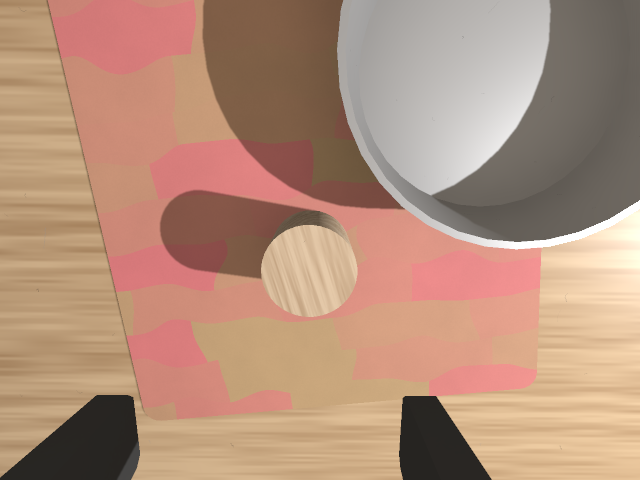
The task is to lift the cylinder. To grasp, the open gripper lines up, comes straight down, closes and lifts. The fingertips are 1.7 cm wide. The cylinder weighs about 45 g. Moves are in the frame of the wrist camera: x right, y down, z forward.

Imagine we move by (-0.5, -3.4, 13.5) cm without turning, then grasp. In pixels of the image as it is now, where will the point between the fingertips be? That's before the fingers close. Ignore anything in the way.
(292, 249)

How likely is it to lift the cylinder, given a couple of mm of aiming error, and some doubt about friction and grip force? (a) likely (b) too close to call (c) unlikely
c
